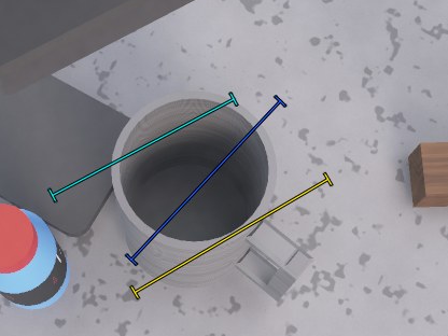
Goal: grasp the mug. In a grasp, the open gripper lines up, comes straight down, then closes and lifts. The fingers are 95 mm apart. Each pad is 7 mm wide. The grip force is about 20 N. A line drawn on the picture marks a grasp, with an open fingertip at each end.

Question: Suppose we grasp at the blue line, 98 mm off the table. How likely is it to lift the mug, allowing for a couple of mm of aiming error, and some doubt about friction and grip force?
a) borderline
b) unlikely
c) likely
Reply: c
